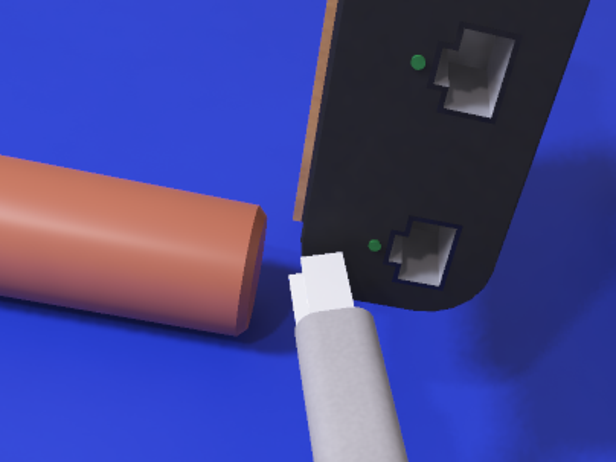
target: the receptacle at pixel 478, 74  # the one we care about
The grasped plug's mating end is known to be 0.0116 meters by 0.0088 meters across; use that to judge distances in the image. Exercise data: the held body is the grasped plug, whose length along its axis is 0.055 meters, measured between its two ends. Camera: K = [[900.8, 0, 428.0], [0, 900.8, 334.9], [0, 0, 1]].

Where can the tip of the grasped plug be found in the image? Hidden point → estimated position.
(323, 281)
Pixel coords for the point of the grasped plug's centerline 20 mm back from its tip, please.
(341, 369)
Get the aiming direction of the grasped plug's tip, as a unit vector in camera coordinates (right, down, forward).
[-0.21, -0.69, 0.69]
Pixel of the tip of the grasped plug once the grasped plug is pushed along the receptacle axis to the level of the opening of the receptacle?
(325, 271)
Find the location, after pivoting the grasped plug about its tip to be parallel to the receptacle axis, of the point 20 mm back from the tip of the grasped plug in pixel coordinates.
(312, 367)
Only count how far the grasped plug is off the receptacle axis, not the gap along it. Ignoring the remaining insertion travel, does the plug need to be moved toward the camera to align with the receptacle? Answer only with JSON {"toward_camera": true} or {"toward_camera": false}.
{"toward_camera": true}
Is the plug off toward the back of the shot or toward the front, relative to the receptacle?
Toward the back
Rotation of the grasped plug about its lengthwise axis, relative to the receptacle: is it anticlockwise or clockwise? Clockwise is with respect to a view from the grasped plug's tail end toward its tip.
Anticlockwise
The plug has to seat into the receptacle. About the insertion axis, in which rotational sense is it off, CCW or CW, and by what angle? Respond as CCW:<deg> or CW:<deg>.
CCW:13
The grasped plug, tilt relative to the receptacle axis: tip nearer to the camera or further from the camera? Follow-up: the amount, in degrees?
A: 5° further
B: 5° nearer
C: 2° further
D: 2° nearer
D
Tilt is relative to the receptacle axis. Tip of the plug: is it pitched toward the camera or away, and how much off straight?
Toward, 2°
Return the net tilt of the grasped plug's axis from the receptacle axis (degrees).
12
